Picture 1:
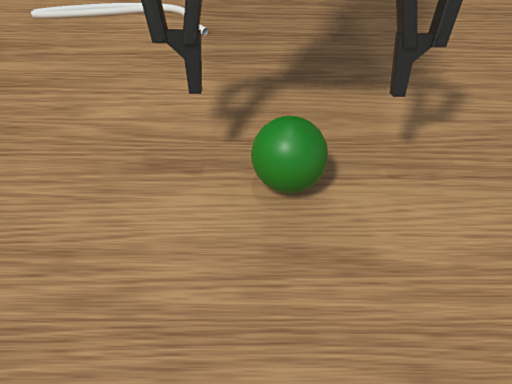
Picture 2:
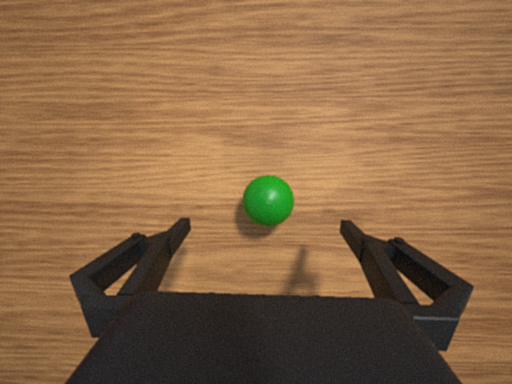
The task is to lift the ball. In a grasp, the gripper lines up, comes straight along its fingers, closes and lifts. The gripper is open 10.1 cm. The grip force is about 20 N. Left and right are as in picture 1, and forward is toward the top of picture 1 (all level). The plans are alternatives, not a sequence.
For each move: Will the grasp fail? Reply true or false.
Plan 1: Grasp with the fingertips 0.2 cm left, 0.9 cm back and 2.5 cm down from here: false
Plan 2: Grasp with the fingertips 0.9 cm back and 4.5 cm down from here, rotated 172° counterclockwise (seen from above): false
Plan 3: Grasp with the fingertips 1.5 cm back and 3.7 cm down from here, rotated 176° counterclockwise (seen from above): false
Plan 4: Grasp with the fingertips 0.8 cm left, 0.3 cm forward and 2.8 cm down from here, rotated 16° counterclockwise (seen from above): true
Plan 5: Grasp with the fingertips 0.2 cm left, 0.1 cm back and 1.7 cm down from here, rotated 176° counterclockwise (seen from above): true
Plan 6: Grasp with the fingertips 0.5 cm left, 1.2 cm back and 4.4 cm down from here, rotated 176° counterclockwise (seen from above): false
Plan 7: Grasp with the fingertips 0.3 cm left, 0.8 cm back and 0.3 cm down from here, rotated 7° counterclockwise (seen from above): true
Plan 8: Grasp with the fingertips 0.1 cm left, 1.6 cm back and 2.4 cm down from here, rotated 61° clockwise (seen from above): false
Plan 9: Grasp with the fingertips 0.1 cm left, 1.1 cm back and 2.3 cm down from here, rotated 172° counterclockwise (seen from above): false
